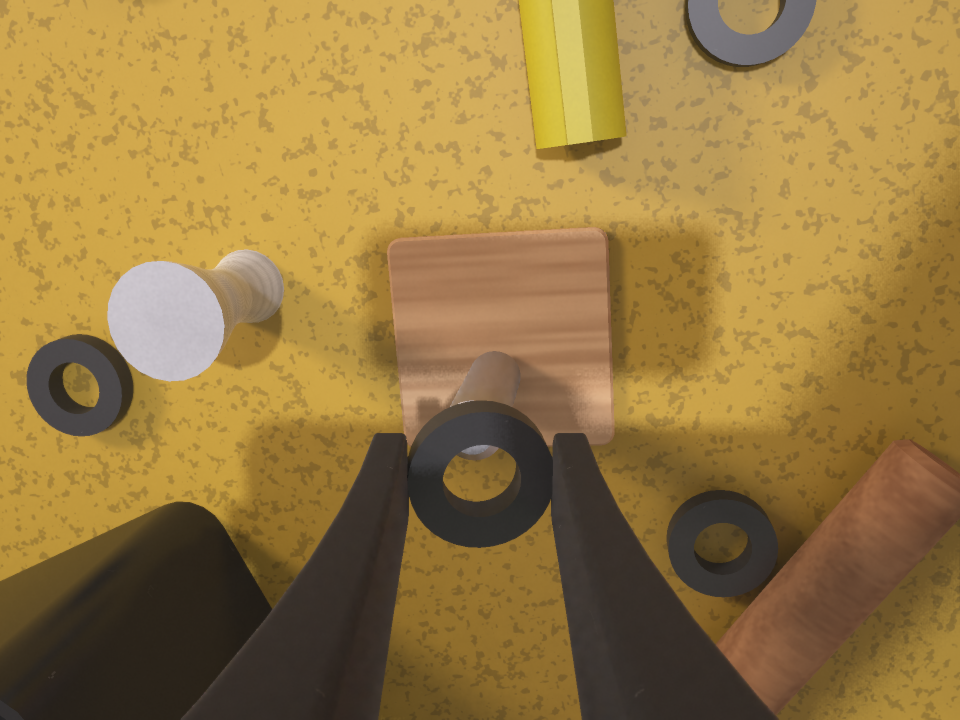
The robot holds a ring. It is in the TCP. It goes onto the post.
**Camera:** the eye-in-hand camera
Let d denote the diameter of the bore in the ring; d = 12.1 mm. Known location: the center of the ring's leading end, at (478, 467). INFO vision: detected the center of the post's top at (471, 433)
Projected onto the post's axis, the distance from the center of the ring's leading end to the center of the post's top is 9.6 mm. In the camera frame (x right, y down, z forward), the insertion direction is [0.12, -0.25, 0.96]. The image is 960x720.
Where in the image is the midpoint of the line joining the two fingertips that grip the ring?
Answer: (479, 475)
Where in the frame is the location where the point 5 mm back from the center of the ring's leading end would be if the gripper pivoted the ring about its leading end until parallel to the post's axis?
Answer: (474, 478)
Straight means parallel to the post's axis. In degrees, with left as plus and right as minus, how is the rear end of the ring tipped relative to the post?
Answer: -14°
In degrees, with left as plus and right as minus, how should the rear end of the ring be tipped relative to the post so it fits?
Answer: +14°
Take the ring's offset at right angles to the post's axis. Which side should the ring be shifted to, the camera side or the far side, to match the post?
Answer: The camera side, 1 mm.
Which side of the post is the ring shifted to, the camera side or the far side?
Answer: The far side, 1 mm.
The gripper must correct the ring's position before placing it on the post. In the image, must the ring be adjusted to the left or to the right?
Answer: To the left
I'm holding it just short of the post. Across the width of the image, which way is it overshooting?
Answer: To the right.
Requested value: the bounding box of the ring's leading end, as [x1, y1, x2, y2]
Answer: [407, 400, 548, 530]
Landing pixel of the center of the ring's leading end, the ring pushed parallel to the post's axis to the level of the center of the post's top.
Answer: (485, 446)
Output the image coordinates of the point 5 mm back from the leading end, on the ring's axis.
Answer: (481, 480)
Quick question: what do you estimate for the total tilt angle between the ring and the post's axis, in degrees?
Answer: 14°
